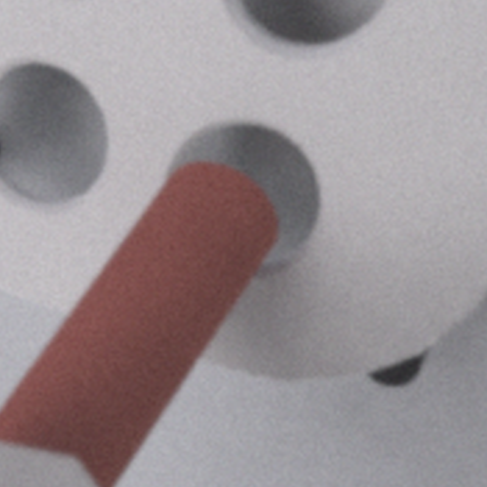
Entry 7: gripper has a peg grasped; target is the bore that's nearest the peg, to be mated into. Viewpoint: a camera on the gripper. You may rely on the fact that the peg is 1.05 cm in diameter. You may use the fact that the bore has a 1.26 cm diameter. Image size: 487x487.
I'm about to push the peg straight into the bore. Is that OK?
Not yet. Tilt the peg's rear end 6.9 degrees right and 20.7 degrees up in the image, pivoting on its leading end. Shift the peg 1.2 mm right. Then guide it straight in.
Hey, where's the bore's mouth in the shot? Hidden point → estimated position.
(242, 201)
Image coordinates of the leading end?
(220, 213)
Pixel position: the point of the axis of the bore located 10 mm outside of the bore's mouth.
(203, 248)
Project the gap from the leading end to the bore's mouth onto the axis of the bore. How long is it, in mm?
2.1 mm
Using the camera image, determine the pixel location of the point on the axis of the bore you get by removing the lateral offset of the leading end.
(234, 210)
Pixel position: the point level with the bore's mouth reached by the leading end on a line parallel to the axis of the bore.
(227, 203)
